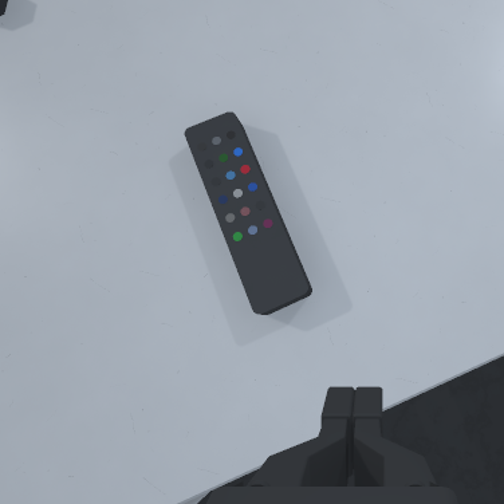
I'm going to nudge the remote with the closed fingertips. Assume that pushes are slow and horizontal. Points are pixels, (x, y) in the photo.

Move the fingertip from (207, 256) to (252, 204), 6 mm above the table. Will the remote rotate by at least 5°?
No
